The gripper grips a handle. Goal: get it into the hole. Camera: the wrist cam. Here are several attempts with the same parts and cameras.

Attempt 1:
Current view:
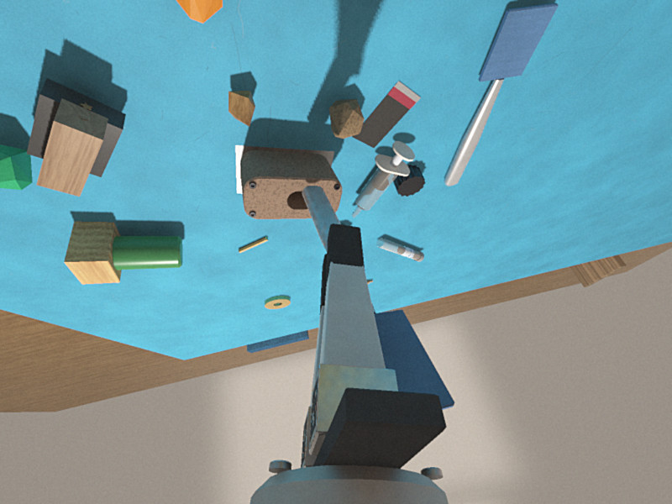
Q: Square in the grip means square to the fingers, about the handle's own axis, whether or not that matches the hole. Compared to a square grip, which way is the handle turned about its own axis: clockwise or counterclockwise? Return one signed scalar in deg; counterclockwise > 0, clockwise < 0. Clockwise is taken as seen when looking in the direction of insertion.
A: 0

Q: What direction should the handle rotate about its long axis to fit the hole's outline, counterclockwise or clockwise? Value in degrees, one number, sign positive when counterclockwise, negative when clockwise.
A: -1

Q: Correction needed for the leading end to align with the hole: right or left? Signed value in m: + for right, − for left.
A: -0.0091

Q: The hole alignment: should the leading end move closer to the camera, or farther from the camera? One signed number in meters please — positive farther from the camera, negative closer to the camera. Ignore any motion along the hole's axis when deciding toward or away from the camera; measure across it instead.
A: 0.0091

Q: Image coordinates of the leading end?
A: (311, 189)

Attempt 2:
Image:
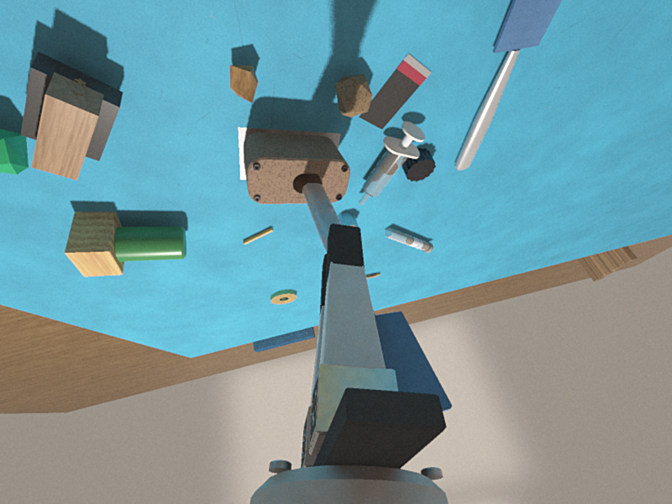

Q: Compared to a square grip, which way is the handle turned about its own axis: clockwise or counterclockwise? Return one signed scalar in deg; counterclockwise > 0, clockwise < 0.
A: 0

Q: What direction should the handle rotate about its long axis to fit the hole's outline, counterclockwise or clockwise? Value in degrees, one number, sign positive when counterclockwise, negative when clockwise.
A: 0

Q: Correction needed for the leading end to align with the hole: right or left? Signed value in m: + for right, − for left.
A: -0.0016

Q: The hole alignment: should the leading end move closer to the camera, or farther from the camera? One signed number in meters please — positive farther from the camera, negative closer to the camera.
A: -0.0007

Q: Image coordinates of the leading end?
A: (311, 186)

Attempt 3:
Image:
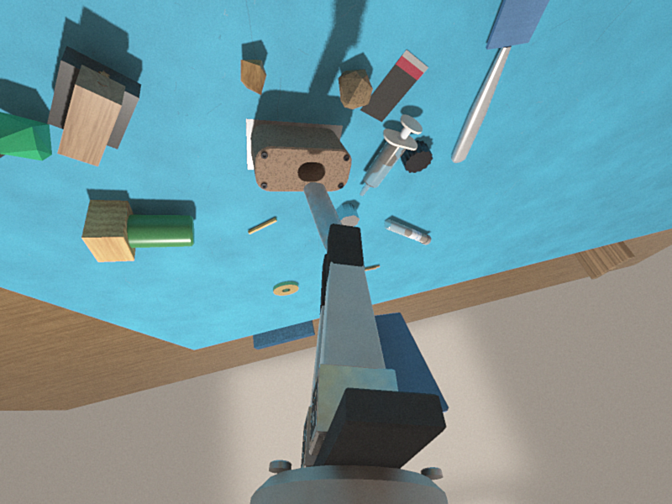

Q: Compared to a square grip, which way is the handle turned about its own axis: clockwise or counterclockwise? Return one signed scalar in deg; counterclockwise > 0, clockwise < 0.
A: 0

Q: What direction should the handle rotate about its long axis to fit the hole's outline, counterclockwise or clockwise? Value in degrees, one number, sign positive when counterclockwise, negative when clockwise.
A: 0

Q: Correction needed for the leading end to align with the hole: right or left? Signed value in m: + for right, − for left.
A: 0.0030

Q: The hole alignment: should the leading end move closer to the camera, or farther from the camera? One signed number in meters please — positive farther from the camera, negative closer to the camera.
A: 0.0019

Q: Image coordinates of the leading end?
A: (313, 186)

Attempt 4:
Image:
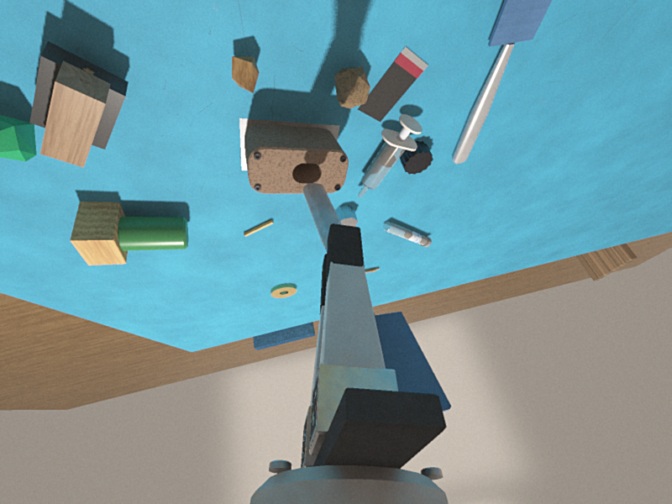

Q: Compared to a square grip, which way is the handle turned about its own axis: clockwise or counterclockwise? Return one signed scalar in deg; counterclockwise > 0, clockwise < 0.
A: 0

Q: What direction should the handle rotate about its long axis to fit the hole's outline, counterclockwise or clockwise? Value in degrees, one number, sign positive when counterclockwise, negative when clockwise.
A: 0

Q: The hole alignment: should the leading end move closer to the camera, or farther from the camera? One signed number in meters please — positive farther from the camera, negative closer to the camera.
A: -0.0024

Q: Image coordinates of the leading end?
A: (312, 186)
